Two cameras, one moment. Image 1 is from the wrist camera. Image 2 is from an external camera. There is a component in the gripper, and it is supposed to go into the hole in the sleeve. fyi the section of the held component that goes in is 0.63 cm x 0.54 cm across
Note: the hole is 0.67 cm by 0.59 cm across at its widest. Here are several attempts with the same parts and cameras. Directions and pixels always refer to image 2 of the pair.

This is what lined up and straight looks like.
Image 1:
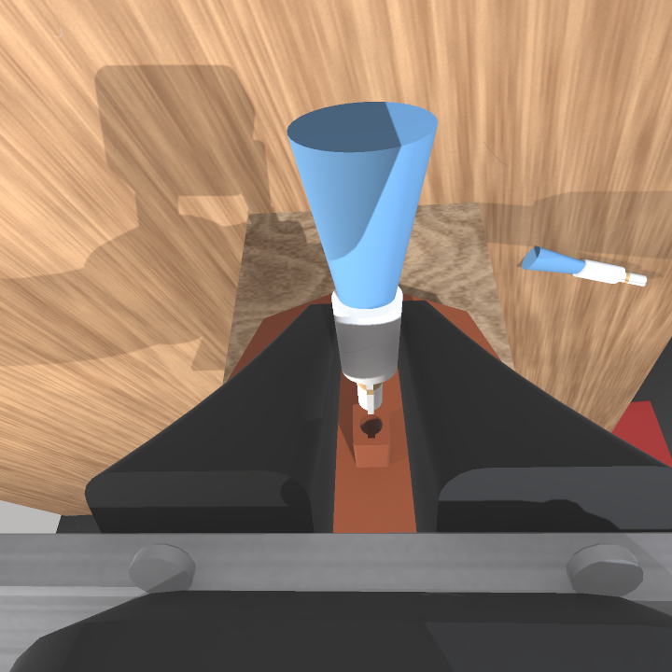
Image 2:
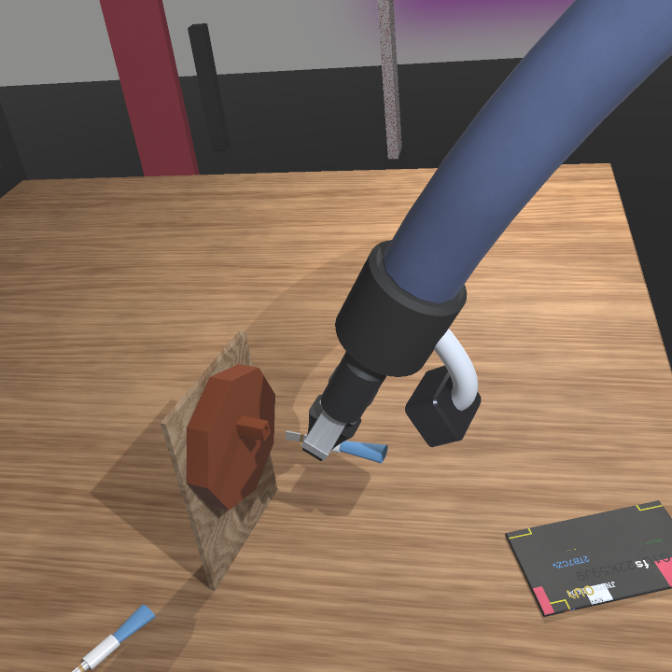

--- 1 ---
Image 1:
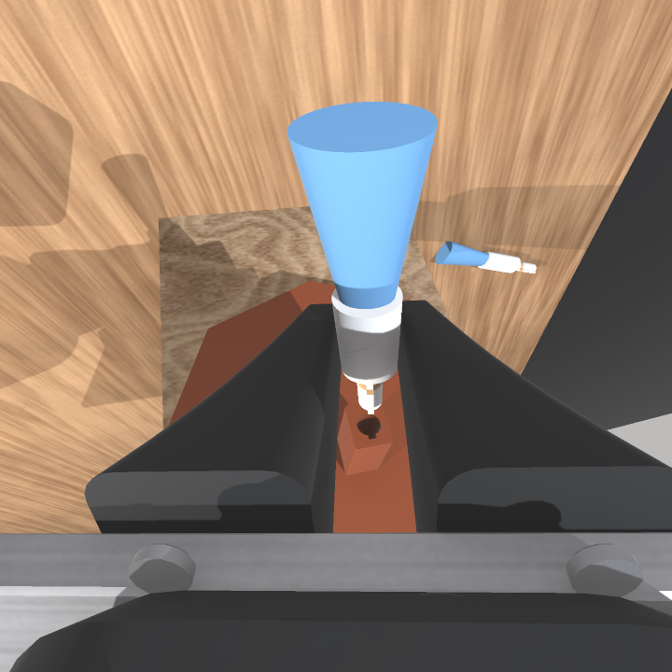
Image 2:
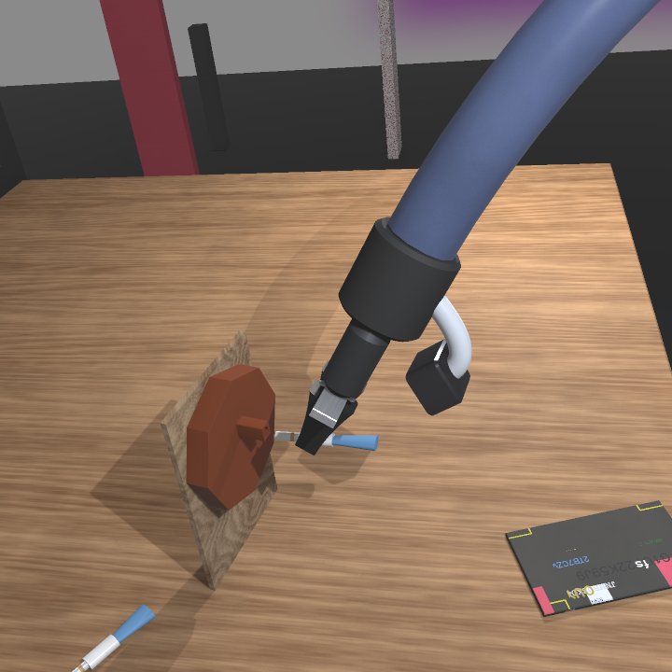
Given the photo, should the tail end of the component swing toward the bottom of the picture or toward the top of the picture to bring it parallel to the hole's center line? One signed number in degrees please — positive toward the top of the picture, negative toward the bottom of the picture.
-7
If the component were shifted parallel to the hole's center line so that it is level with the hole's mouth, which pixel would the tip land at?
(266, 434)
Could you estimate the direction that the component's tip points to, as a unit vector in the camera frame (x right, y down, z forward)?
[-0.97, -0.04, 0.22]

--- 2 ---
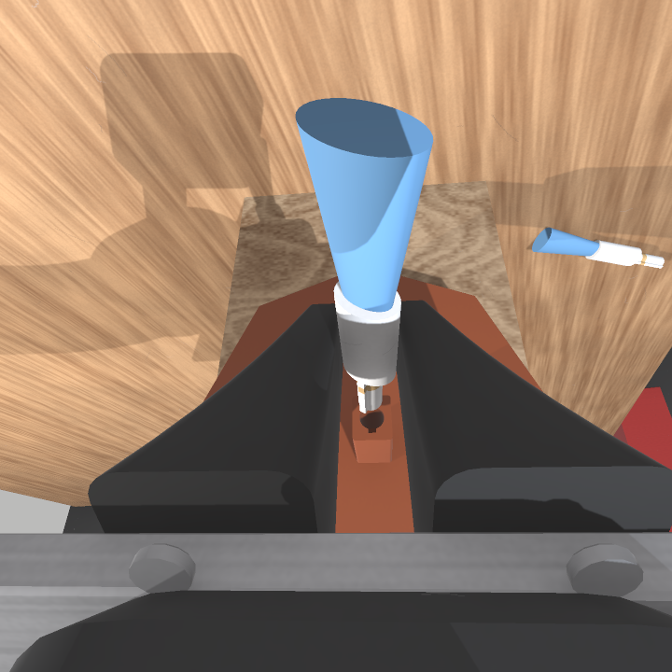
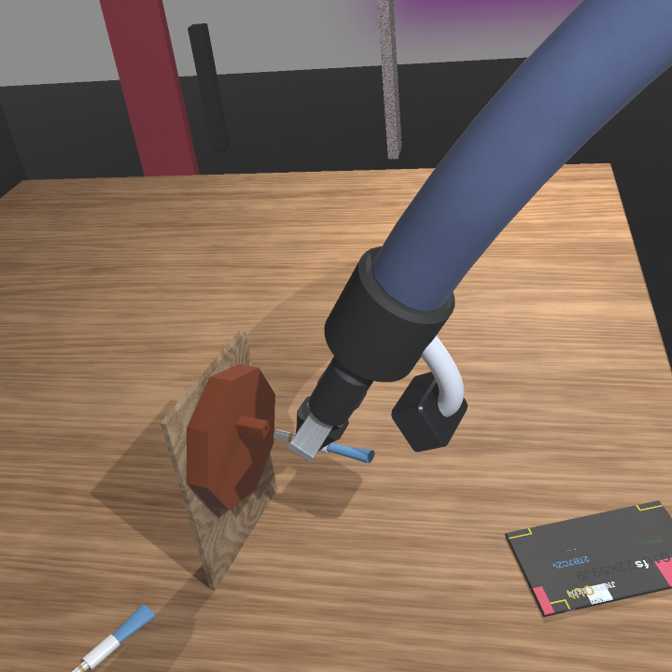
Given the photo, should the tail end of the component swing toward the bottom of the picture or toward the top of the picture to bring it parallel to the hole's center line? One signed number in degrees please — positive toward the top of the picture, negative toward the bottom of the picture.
2
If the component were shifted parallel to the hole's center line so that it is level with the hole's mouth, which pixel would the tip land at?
(266, 433)
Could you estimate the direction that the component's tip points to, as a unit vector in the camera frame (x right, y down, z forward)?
[-0.92, -0.16, 0.36]

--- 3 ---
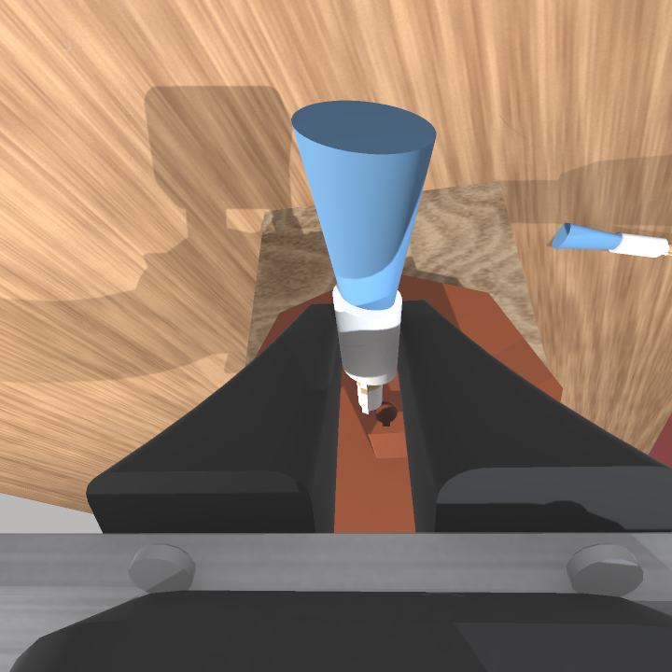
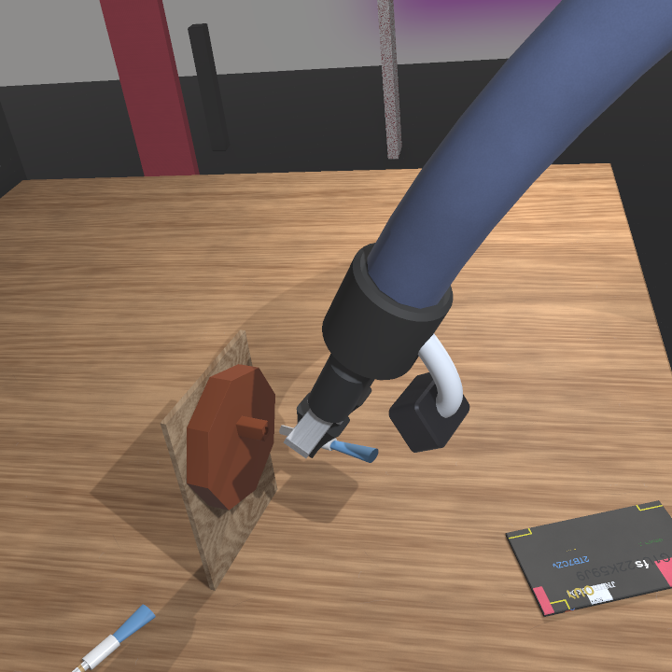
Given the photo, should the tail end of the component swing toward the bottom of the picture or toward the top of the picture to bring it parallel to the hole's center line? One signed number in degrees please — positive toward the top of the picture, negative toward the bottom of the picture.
4
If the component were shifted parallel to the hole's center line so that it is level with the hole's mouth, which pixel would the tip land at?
(267, 427)
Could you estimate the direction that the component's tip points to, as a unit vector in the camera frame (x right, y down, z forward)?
[-0.88, -0.19, 0.43]

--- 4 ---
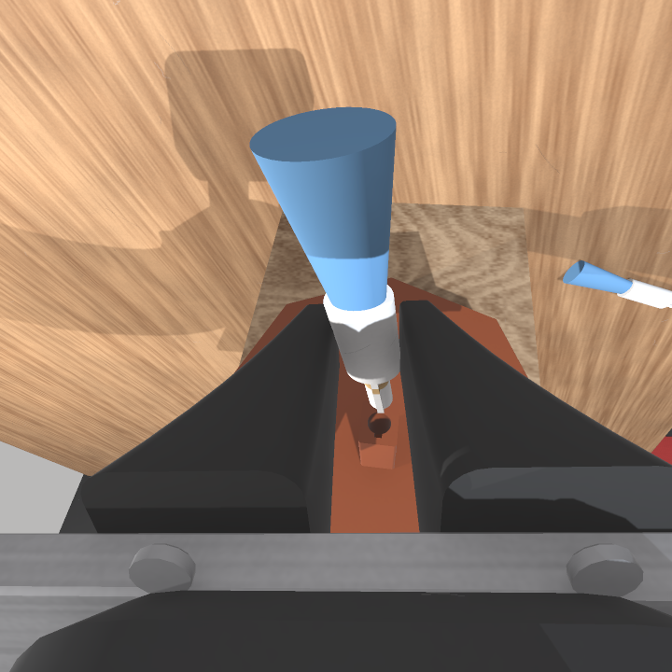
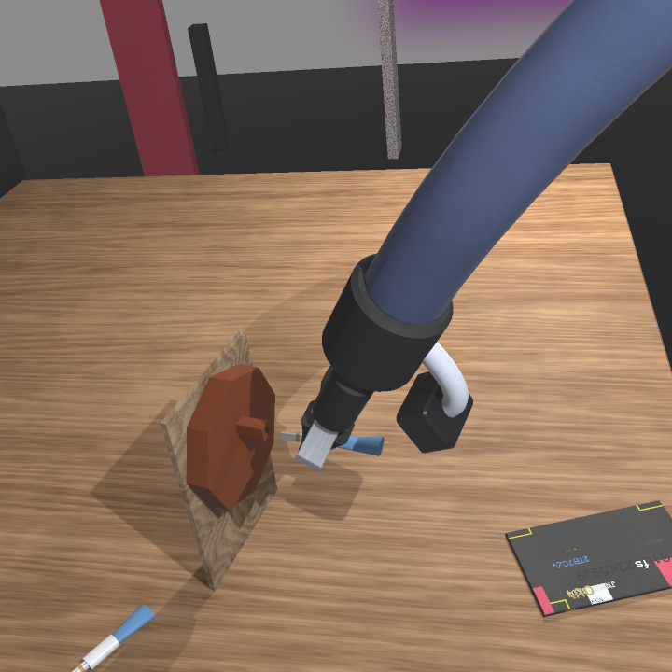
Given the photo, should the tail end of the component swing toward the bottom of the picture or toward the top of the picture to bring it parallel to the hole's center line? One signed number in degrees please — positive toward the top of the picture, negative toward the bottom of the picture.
-5
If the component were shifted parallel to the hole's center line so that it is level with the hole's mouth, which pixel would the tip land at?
(266, 432)
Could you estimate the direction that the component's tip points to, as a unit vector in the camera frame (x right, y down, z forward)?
[-0.95, -0.06, 0.30]

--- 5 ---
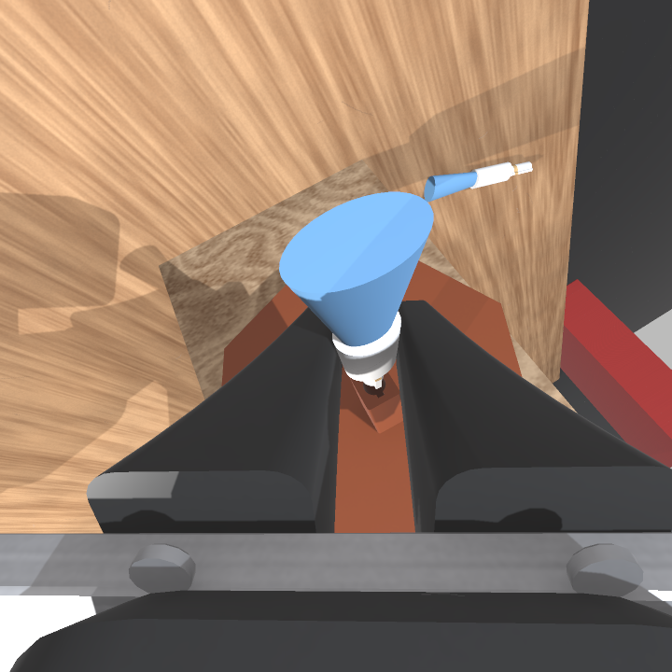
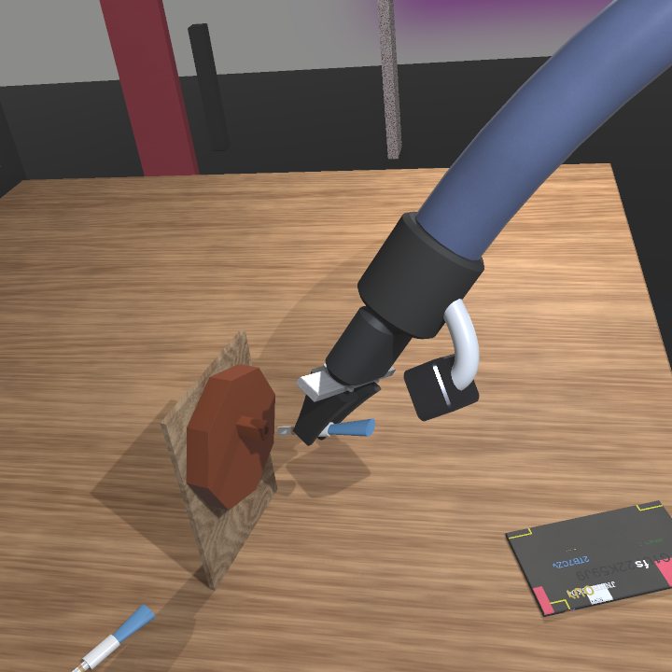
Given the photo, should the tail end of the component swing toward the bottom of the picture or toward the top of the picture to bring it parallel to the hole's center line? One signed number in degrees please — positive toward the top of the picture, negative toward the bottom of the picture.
-11
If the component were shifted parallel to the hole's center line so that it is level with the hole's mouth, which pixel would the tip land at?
(265, 428)
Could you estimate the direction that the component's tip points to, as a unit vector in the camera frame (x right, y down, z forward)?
[-0.87, 0.09, 0.49]
